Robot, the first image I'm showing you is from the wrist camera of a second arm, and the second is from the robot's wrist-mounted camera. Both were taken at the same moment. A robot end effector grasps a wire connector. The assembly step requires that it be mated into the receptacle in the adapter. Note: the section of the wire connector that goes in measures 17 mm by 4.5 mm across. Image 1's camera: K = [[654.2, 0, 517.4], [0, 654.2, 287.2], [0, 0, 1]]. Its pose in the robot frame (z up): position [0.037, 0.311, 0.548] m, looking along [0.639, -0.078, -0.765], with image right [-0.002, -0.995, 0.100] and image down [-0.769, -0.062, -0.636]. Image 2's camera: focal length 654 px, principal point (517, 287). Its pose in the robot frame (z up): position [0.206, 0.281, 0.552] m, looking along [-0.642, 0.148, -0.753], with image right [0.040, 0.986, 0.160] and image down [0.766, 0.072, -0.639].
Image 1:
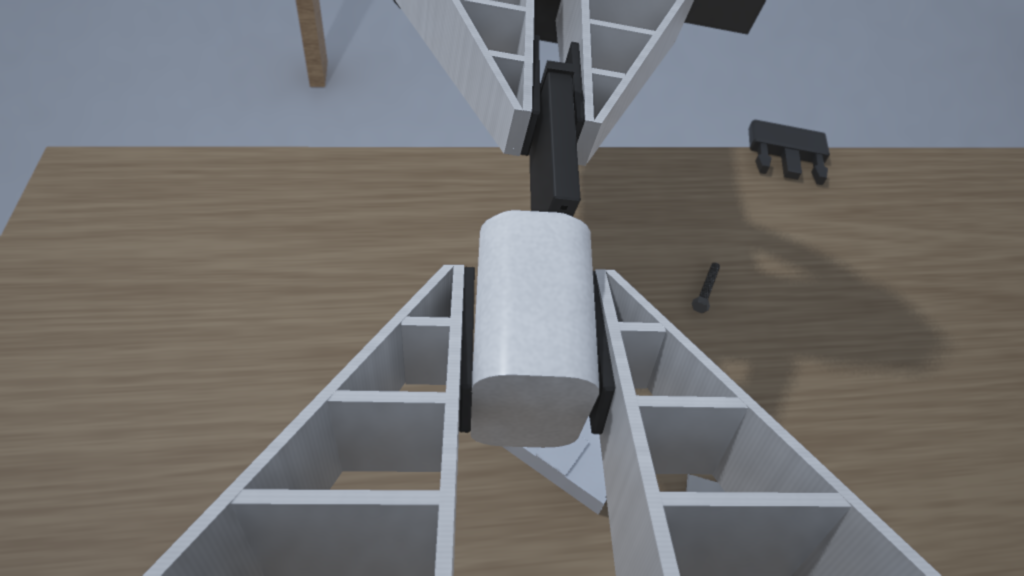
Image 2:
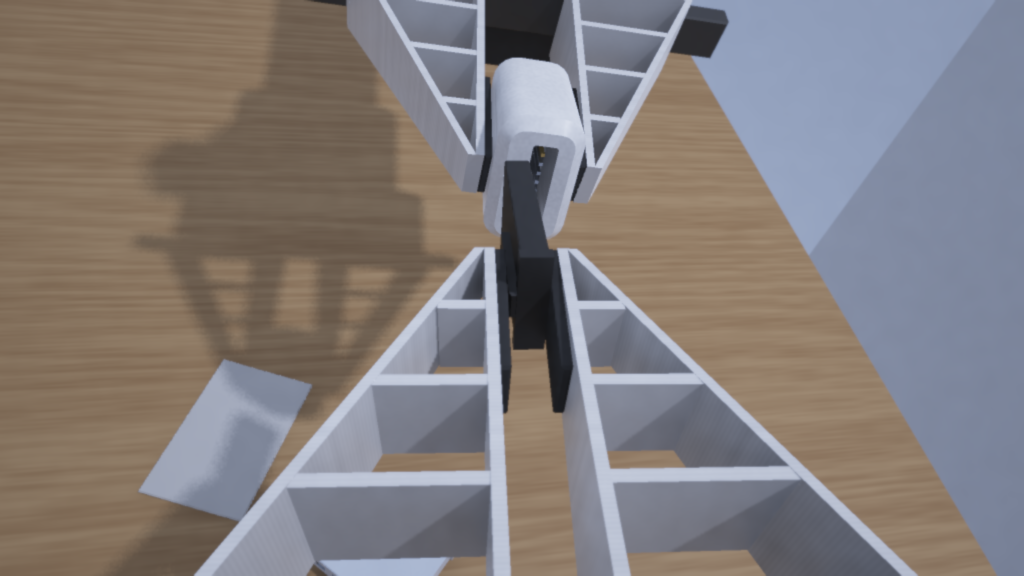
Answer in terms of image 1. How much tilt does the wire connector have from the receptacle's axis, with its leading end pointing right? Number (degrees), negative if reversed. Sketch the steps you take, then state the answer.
Leading end at (555, 228)
20 mm back along its center line: (550, 138)
If it were straight, that would be at (553, 141)
The difference has a component of 2.6 px left
At about 5.43 px/mm, that's 2.6 / 5.43 = 0.5 mm
Its back end leans asin(0.5 / 20) = 1° that way, so its leading end points right
So: +1
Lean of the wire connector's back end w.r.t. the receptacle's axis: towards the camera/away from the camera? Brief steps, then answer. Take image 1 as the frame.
Leading end at (555, 228)
20 mm back along its center line: (550, 138)
If it were straight, that would be at (553, 141)
The difference has a component of 3.3 px towards the camera
At about 3.88 px/mm, that's 3.3 / 3.88 = 0.9 mm
Its back end leans asin(0.9 / 20) = 3° that way, so its leading end points away from the camera
So: Towards
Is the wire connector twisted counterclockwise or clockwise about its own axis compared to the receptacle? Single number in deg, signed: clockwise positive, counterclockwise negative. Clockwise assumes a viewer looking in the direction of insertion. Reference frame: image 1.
-7
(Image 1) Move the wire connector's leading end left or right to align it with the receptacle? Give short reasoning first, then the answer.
Leading end at (555, 228), receptacle at (526, 254)
Gap along the axis ≈ 5.6 mm
Pushed straight in, it lands at (555, 256)
Its miss has a component of 29.1 px right
Scale that way ≈ 6.09 px/mm
Offset = 29.1 / 6.09 = 4.8 mm
So: Left
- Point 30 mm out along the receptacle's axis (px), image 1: (527, 122)
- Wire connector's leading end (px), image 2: (514, 200)
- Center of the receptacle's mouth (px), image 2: (537, 186)
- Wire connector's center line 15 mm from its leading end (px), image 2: (522, 248)
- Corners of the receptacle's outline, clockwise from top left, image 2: (533, 145), (559, 148), (540, 224), (516, 221)
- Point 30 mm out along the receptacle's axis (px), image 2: (553, 290)
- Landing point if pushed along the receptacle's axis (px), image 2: (512, 183)
